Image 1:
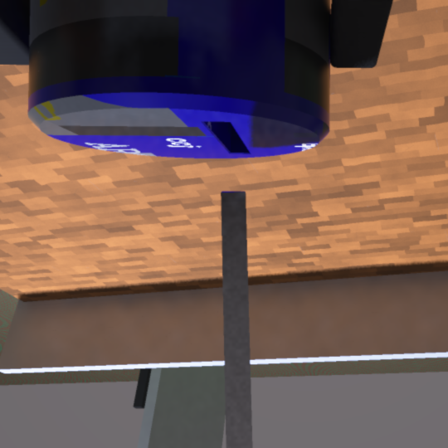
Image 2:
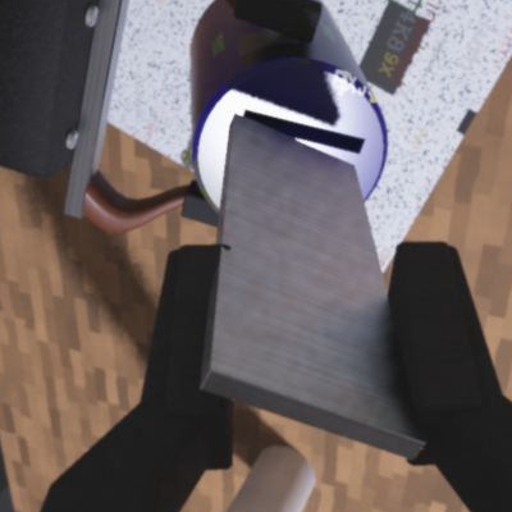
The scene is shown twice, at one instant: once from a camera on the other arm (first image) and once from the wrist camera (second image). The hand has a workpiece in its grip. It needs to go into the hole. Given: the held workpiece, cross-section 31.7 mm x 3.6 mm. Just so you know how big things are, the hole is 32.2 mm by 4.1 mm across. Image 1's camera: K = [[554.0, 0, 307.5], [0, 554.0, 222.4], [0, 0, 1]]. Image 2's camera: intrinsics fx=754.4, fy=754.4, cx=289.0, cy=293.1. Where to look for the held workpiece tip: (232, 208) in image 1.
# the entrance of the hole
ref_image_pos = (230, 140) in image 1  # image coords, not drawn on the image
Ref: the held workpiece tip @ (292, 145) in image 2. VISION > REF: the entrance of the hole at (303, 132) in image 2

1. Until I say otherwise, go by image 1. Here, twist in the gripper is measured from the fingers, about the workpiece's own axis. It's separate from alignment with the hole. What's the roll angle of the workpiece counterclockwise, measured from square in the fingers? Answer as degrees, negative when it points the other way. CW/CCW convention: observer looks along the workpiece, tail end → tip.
-25

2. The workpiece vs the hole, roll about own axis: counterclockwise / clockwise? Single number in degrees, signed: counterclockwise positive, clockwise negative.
-8

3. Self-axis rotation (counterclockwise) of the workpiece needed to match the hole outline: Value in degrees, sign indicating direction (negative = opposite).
8

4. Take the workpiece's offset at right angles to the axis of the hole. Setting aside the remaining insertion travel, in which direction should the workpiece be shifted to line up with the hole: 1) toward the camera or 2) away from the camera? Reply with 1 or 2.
2

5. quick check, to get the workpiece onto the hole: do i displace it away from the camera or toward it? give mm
away from the camera, 5.0 mm

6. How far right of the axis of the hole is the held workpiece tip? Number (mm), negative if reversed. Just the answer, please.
0.5

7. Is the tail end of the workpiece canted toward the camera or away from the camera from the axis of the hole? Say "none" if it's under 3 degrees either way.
Toward

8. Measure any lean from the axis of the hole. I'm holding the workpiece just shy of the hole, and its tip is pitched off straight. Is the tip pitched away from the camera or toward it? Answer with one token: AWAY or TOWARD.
AWAY
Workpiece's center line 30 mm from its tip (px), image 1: (236, 386)
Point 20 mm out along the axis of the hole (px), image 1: (228, 249)
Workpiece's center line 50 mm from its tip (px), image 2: (301, 247)
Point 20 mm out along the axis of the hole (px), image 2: (314, 168)
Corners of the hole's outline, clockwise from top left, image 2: (245, 109), (364, 139), (359, 153), (240, 124)
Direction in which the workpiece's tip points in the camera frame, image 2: [-0.03, -0.54, 0.84]
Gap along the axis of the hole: 12.7 mm
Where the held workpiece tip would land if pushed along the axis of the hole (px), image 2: (286, 123)
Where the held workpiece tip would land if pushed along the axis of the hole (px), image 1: (233, 135)
